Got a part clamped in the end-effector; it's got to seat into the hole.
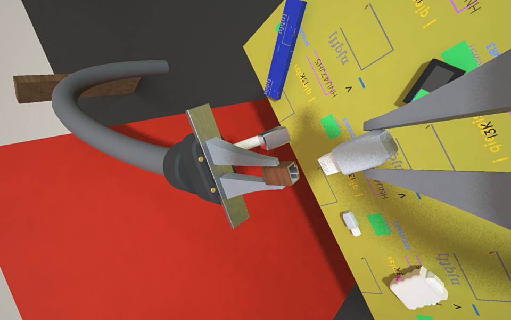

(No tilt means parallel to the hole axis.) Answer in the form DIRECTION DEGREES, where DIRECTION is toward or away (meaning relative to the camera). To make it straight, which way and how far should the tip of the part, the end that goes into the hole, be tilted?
toward 16
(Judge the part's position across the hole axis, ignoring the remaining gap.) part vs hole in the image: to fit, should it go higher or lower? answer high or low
low
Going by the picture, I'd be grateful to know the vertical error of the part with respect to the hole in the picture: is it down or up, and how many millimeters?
Up, 5 mm
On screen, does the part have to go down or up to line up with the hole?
Down
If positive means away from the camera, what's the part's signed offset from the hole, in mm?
-3 mm
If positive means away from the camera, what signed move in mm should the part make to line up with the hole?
+3 mm
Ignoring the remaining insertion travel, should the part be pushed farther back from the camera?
Yes.
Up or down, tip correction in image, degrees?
Up 13°
